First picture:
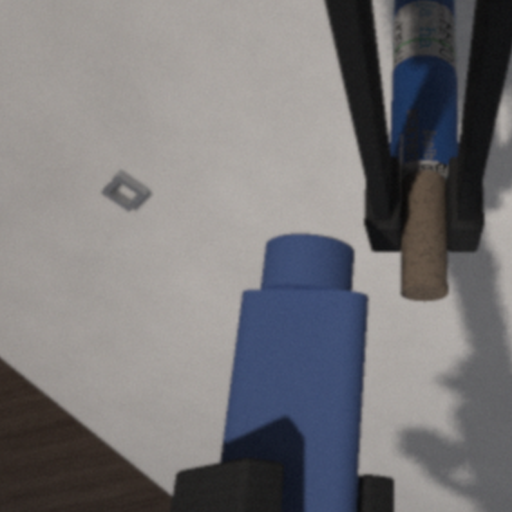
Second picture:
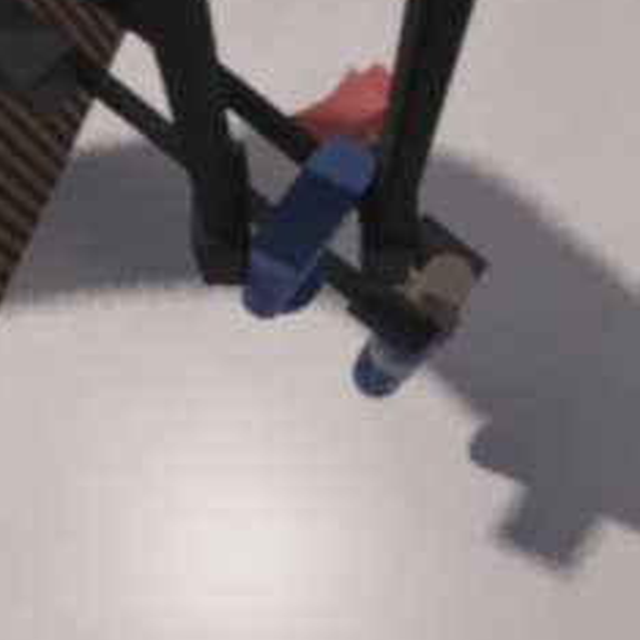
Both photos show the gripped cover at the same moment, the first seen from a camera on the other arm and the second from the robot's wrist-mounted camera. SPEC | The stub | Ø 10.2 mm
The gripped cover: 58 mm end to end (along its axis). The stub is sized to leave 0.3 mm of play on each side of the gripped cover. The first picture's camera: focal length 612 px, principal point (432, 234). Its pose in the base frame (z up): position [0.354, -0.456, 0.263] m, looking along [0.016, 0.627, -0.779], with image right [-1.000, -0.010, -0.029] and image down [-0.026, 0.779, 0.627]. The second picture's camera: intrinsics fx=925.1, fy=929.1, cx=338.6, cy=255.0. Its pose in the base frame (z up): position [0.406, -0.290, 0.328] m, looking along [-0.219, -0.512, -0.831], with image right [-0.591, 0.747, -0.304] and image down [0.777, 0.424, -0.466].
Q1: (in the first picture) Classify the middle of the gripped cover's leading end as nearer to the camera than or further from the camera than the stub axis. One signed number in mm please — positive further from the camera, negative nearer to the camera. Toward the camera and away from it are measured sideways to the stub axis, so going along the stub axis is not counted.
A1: -24
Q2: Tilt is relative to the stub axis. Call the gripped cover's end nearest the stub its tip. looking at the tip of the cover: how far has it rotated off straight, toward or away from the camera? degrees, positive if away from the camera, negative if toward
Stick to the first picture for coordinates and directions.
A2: -6°
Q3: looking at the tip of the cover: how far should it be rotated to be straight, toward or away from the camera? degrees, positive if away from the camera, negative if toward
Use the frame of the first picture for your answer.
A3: +6°
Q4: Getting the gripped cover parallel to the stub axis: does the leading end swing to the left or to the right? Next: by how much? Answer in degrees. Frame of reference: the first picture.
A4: Left, 1 degree
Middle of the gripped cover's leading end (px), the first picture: (310, 247)
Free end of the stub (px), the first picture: (424, 293)
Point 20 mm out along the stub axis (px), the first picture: (424, 388)
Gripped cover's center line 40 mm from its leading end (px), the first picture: (287, 498)
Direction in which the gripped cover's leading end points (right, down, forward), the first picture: [0.02, -0.94, 0.34]
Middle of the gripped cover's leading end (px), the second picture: (282, 276)
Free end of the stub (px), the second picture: (448, 279)
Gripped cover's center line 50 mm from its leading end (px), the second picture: (308, 217)
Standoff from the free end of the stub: 1 mm
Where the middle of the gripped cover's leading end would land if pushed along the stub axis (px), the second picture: (282, 277)
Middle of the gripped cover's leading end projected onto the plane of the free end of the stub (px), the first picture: (311, 242)
